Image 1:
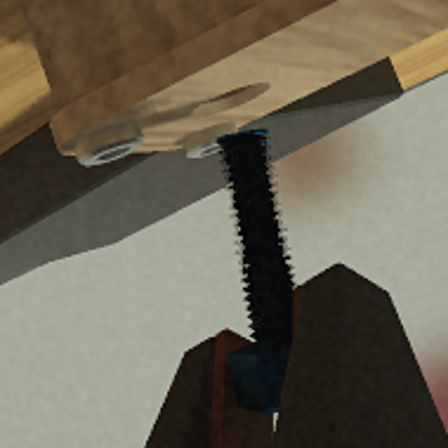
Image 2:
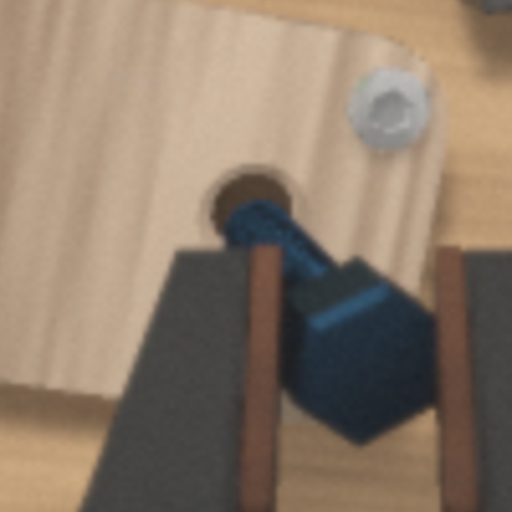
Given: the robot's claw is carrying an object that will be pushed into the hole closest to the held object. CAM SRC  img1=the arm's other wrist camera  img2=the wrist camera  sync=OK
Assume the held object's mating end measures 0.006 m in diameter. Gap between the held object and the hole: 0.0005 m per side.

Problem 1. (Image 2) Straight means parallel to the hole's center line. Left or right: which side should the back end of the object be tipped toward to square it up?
Left
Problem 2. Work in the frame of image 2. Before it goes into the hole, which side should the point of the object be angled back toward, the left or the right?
It should be angled back toward the right.
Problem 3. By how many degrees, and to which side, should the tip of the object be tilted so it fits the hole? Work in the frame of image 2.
10.7° to the right
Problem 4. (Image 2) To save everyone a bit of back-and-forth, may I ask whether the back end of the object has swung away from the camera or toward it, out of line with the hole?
Away
